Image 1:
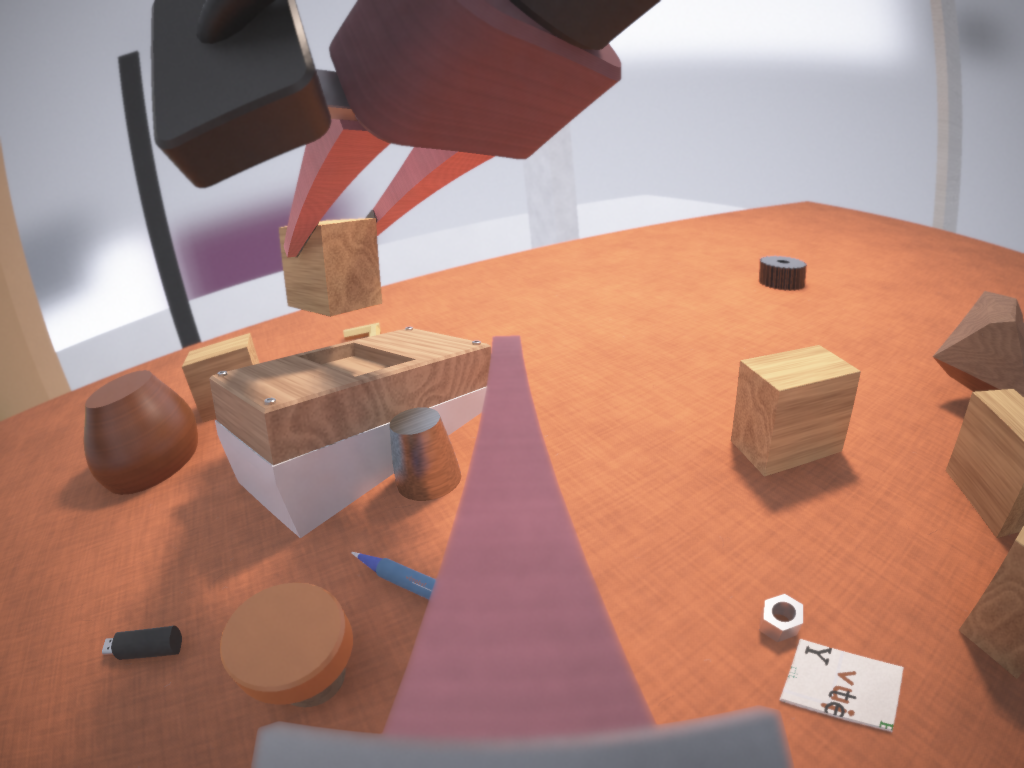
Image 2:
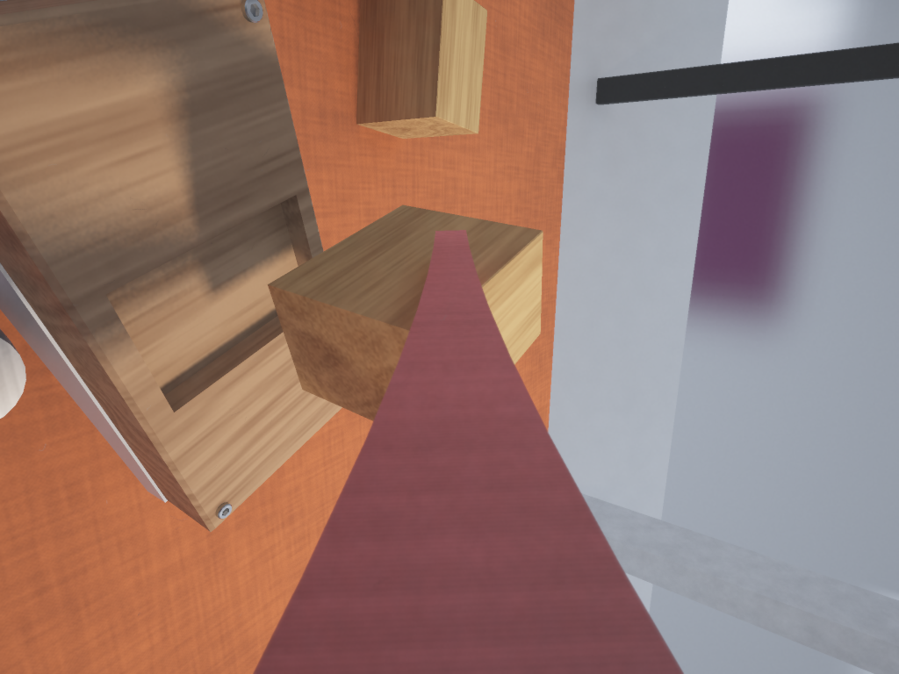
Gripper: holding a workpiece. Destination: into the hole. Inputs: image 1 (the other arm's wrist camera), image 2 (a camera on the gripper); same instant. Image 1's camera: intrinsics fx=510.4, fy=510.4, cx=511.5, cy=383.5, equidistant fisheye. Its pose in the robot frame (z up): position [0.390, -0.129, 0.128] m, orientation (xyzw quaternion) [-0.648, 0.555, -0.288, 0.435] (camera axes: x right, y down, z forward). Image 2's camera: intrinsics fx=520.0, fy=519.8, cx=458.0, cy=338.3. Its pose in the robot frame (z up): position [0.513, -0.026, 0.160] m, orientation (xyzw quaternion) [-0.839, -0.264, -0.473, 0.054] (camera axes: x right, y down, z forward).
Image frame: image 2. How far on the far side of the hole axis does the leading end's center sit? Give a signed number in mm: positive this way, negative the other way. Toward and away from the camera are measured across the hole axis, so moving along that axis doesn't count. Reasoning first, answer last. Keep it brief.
Image 2: leading end at (354, 292), hole at (237, 299)
Image 1: leading end at (332, 305), hole at (354, 357)
Let g be the gap along the axis, d the offset away from image 2's camera, and s the offset downward in image 2
s ≈ -12.7 mm
In image 2 it looks 24.6 mm out along the axis: 0.66 g + 0.75 d + 0.05 s = 24.6
In image 1 it looks 27.5 mm out along the axis: 0.97 g + 0.25 d - 0.06 s = 27.5
Solving: g = 24.4 mm, d = 12.1 mm
So: 12.1

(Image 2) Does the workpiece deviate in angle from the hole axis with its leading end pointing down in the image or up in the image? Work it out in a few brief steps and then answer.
Leading end at (354, 292)
10 mm back along its center line: (384, 301)
If it were straight, that would be at (384, 303)
The difference has a component of 1.6 px up in the image
At about 3.97 px/mm, that's 1.6 / 3.97 = 0.4 mm
Its back end leans asin(0.4 / 10) = 2° that way, so its leading end points down in the image
So: down

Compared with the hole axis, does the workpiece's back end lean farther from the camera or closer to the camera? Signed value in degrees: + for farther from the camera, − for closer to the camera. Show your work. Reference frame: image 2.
If it were straight, the workpiece would be seen about 52° from end-on
It's seen about 50° from end-on
Its back end leans 52 - 50 = 2° closer to the camera, so its leading end points farther from the camera
So: -2

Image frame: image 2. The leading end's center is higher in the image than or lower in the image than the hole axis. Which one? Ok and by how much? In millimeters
12.7 mm higher

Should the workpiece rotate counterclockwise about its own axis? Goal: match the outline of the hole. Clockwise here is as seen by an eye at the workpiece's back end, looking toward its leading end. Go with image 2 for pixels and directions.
yes

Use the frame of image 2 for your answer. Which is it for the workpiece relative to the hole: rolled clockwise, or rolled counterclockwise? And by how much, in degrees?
2 degrees clockwise
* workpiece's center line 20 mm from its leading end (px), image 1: (328, 266)
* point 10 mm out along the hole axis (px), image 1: (352, 337)
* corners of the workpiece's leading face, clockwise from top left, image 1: (287, 306), (334, 295), (382, 303), (330, 317)
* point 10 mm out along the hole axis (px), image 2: (264, 310)
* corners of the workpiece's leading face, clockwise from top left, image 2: (266, 284), (401, 204), (415, 297), (301, 389)
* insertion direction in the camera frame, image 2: [-0.85, -0.31, 0.43]
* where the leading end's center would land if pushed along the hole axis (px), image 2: (287, 268)
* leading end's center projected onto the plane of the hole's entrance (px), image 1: (336, 351)
